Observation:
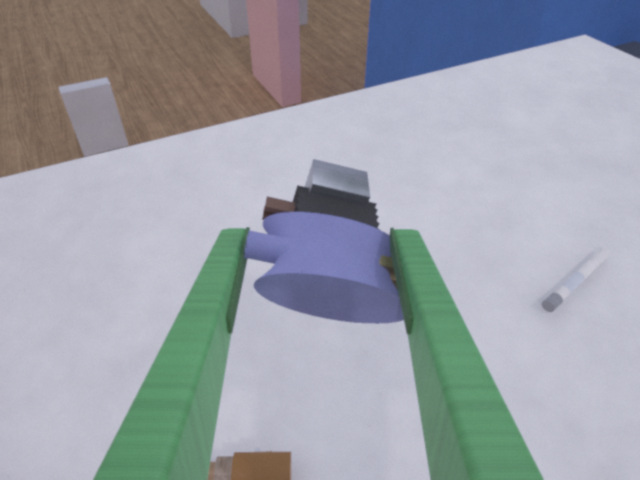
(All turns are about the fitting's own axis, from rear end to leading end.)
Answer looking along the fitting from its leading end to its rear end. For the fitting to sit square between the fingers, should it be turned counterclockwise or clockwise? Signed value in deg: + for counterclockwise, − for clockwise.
-15
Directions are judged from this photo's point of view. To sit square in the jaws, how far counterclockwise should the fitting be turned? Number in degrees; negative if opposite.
15
